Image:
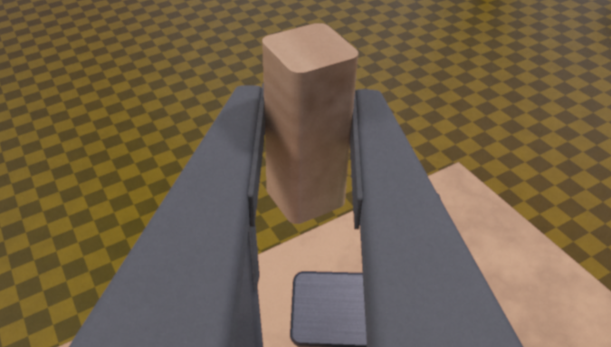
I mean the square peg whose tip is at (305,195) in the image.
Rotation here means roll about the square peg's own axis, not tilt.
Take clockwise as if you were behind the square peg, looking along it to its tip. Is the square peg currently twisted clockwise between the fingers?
no

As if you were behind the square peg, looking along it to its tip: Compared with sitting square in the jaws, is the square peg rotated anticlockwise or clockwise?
anticlockwise

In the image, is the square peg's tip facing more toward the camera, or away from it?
away

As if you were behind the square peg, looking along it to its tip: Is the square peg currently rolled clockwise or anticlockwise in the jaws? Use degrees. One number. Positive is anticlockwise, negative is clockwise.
31

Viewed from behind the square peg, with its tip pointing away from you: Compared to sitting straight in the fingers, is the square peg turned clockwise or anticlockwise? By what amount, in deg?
anticlockwise, 31 deg
